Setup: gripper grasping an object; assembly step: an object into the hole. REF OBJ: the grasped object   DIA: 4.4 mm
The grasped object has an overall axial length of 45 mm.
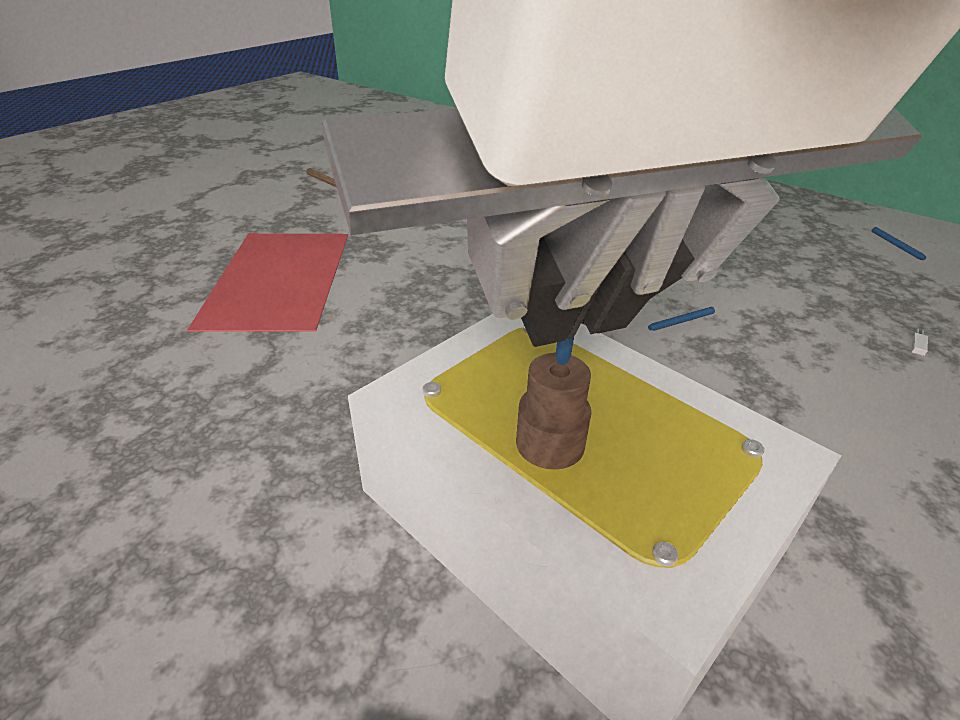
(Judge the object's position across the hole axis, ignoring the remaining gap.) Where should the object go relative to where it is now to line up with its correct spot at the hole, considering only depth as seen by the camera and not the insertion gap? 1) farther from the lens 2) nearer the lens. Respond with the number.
2
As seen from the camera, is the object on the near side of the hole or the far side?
far
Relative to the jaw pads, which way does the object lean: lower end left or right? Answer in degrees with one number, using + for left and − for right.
-1
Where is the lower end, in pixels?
(562, 361)
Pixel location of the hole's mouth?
(559, 370)
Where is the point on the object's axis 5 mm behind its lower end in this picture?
(564, 348)
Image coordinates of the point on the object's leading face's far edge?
(562, 358)
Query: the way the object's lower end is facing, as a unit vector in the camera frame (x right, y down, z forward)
[-0.02, 0.74, 0.67]
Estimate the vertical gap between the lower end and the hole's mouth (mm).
2.8
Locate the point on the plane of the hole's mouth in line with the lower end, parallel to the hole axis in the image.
(561, 369)
